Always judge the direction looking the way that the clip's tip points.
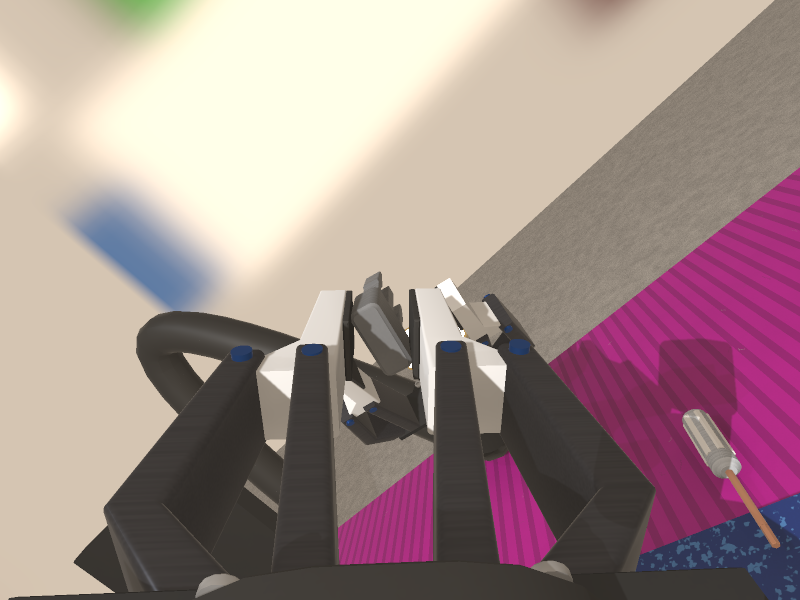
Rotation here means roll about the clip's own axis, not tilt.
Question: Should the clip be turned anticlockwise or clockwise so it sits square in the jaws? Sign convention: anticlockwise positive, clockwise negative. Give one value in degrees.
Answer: -29.2
